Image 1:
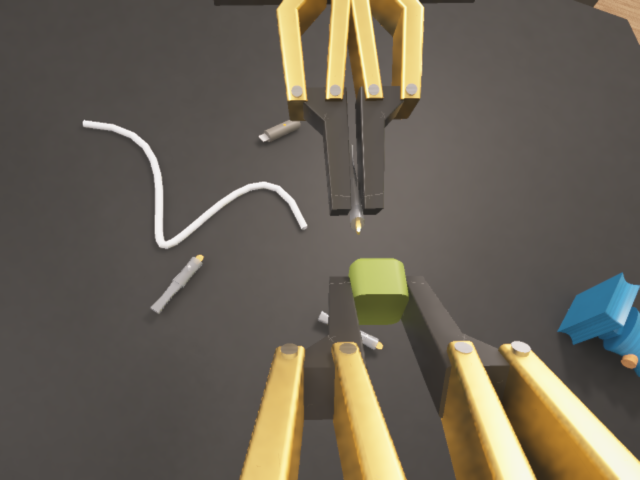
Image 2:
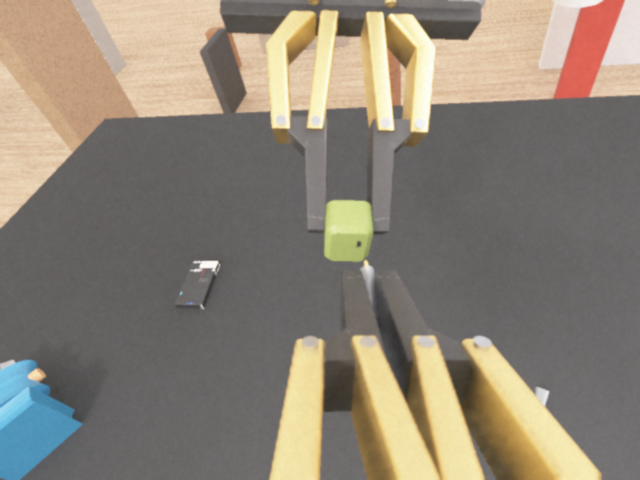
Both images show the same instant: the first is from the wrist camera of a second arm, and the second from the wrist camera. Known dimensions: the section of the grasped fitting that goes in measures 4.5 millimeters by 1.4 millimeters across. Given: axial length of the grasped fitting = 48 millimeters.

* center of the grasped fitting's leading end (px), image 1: [358, 232]
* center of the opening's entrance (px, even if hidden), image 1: [362, 269]
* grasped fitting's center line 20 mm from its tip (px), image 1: [354, 194]
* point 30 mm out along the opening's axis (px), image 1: [356, 209]
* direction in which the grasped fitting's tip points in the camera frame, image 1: [0.04, 0.81, -0.58]
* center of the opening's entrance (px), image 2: [359, 244]
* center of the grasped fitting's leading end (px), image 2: [365, 261]
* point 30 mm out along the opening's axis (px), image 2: [363, 308]
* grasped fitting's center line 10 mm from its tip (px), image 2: [367, 283]
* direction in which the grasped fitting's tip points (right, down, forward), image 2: [-0.02, -0.81, 0.59]
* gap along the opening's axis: 12.8 mm
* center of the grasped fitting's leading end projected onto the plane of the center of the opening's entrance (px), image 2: [363, 235]
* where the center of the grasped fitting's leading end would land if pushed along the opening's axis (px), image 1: [361, 260]
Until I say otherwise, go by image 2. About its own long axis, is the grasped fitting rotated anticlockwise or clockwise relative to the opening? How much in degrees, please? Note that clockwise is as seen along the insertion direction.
Unclear from this view: probably between 21° clockwise and 14° anticlockwise. A closer look or another angle would help.
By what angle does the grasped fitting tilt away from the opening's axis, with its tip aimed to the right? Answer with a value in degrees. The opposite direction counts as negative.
-1
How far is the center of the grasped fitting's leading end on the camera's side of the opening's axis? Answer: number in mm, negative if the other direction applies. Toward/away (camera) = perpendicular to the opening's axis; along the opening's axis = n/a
6.0
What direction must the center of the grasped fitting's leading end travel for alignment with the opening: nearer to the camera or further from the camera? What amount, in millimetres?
6.0 mm further
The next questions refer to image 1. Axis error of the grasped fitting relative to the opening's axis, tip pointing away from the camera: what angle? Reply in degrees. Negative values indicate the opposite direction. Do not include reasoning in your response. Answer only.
1
